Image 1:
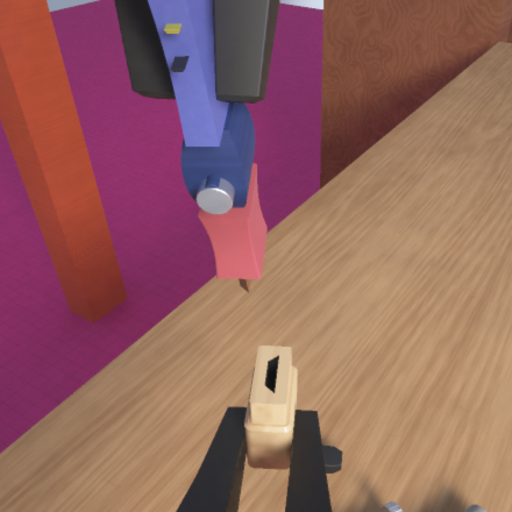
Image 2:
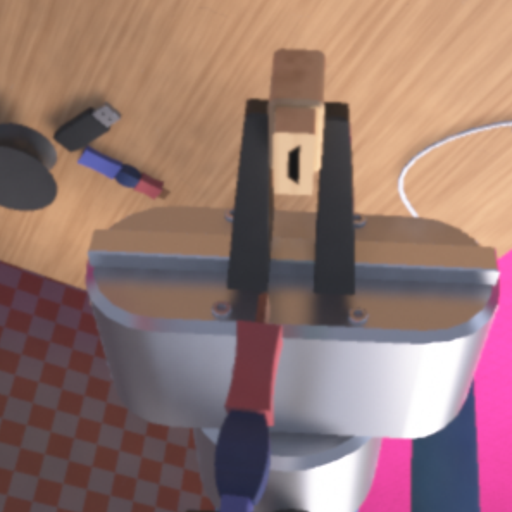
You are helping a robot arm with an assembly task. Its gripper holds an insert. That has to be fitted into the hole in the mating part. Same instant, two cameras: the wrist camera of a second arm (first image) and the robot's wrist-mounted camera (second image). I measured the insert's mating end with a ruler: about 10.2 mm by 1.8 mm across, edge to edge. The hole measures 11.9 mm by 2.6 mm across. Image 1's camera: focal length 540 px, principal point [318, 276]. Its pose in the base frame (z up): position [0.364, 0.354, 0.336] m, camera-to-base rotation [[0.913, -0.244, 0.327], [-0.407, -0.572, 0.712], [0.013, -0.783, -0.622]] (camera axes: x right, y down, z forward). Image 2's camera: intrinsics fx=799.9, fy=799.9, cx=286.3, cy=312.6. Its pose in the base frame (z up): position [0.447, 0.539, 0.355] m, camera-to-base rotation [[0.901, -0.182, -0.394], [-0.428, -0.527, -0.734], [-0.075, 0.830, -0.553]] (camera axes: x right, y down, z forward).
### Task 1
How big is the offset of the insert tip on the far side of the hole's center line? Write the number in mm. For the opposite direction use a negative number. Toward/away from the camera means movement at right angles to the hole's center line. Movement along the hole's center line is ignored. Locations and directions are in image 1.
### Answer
-2.3
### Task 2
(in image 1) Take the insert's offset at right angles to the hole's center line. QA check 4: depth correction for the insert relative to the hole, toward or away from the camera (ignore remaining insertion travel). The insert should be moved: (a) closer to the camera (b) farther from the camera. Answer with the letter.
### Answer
b
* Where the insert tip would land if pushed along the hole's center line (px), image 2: [274, 174]
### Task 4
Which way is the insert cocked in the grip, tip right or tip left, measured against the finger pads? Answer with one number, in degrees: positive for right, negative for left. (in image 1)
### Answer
4
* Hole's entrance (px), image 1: [271, 373]
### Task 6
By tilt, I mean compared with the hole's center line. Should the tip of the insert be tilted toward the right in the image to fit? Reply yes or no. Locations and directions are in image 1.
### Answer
no
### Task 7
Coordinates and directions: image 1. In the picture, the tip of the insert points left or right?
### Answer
right
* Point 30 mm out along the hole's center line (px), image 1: [269, 271]
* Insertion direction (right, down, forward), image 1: [-0.04, 0.78, 0.62]
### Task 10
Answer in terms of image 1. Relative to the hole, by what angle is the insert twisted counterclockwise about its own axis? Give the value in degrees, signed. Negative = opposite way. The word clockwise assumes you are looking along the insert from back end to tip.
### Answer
0
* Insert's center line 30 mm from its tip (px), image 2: [243, 464]
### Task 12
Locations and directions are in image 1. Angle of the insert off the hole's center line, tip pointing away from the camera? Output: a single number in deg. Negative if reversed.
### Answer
13
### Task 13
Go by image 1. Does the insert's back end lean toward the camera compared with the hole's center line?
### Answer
Yes
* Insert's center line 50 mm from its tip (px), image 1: [188, 12]
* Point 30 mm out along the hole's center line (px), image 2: [286, 285]
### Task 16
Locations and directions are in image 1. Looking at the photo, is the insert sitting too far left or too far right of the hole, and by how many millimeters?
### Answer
Too far left, 4.2 mm
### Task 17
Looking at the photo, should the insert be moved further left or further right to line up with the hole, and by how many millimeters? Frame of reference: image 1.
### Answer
Further right, 4.2 mm
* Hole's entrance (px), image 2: [293, 165]
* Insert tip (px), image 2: [264, 301]
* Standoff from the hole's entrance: 31.8 mm
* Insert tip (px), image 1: [247, 272]
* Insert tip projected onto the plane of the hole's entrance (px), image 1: [253, 382]
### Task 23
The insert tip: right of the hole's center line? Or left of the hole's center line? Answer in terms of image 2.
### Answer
Left
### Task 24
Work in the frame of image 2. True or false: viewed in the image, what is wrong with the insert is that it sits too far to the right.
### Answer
False
